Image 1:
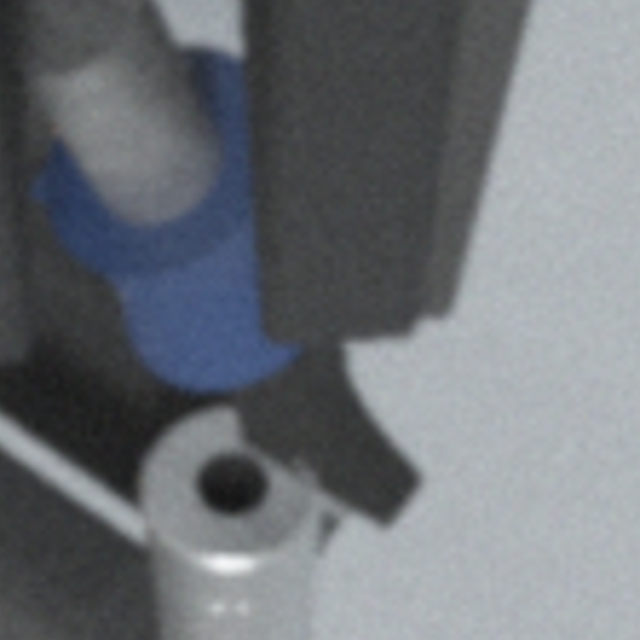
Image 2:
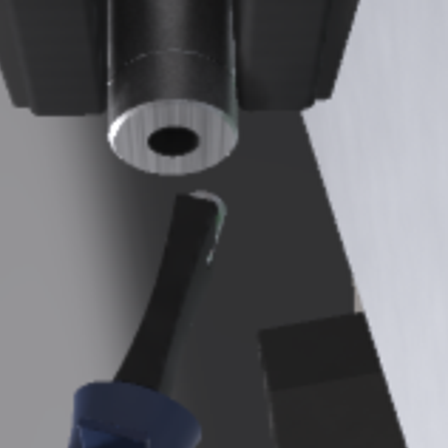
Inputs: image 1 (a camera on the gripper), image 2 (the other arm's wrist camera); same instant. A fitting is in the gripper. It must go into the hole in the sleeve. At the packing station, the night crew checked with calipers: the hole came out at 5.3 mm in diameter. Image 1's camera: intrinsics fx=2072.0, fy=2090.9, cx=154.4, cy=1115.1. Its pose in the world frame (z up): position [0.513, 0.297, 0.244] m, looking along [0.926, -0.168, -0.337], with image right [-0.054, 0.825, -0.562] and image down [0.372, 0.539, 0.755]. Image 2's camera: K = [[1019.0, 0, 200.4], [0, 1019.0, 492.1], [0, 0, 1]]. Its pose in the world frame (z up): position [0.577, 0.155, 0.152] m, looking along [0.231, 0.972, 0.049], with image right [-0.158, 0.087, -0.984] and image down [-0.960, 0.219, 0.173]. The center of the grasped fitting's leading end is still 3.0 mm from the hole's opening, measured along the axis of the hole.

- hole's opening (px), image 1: (232, 484)
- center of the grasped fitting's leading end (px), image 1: (348, 488)
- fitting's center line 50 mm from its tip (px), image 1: (95, 48)
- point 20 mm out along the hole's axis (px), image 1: (234, 305)
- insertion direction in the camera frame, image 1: [0.03, 0.28, 0.96]
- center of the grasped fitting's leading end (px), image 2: (206, 205)
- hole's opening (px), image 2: (173, 141)
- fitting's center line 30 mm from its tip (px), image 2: (131, 434)
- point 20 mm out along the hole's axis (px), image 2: (179, 317)
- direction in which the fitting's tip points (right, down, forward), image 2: [0.25, -0.88, 0.39]
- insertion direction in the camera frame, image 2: [-0.03, -0.97, 0.24]
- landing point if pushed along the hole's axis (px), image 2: (205, 181)
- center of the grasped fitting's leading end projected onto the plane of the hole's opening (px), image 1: (345, 511)
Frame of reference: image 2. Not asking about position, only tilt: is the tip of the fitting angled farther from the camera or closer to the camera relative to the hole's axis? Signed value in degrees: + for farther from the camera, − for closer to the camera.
10
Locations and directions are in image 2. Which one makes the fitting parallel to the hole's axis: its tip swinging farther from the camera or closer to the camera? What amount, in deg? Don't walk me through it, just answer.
closer, 10°
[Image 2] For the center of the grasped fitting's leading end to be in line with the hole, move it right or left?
left
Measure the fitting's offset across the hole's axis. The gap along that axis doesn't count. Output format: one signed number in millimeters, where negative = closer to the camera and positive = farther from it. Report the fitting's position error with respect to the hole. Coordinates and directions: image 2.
8.1
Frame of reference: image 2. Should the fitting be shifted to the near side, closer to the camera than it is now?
Yes
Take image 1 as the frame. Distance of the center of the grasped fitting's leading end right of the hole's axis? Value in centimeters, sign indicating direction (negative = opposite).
0.85
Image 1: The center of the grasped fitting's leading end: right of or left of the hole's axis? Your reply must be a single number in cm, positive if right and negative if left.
0.85
